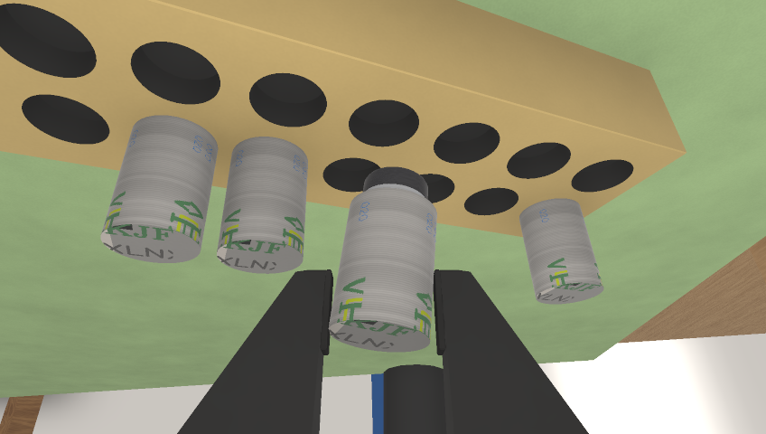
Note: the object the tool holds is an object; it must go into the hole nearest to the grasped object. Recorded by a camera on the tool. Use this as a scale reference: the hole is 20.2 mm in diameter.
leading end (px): (396, 185)
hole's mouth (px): (383, 124)
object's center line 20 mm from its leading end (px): (388, 249)
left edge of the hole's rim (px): (348, 126)
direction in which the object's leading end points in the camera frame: [0.11, -0.85, 0.52]
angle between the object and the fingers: 6°
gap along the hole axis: 17.9 mm
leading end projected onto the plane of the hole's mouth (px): (393, 134)

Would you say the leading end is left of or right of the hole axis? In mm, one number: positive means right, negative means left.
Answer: +2.5

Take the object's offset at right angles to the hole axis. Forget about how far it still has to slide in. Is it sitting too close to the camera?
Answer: No

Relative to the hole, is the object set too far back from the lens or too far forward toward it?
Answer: Too far back from the lens, 4.5 mm.

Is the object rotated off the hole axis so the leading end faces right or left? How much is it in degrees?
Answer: 8° right

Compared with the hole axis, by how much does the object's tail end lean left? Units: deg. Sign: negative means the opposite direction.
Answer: +8

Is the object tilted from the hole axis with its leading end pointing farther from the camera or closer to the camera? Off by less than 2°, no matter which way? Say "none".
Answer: farther

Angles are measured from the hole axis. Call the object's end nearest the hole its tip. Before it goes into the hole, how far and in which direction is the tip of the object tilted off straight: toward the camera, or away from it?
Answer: 3° away from the camera
